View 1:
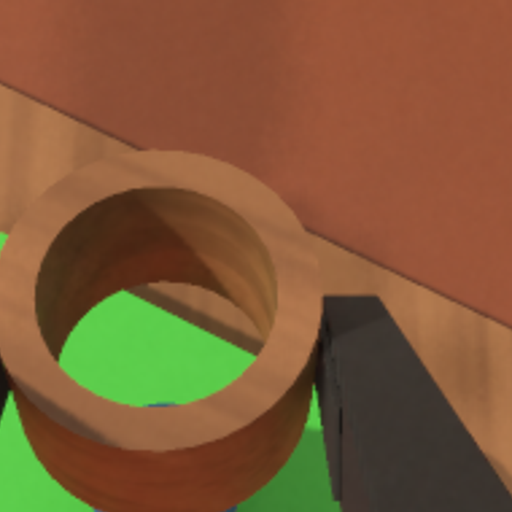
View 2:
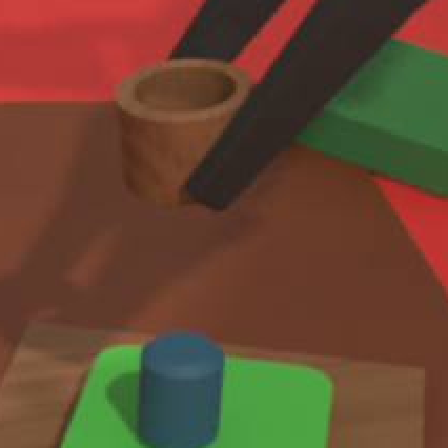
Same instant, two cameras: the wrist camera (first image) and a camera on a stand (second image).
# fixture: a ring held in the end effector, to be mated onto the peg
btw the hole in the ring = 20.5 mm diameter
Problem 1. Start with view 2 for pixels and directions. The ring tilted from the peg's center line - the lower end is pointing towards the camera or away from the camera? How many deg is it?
Away, 4.6 deg
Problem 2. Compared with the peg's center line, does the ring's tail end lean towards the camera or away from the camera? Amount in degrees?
Towards, 4.6 deg
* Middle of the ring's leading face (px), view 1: (164, 380)
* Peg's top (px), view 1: (164, 475)
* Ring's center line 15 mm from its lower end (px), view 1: (157, 312)
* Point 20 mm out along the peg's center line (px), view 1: (163, 438)
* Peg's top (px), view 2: (183, 347)
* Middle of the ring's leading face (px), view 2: (191, 172)
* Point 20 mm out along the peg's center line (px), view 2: (189, 265)
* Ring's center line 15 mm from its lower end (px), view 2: (186, 106)
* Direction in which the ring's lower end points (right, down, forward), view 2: [0.02, 0.87, 0.48]
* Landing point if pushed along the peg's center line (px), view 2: (179, 347)
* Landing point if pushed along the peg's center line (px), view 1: (167, 467)
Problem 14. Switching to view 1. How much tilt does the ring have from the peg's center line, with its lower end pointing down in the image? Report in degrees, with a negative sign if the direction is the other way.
8.5
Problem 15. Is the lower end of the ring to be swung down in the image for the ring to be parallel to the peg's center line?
No
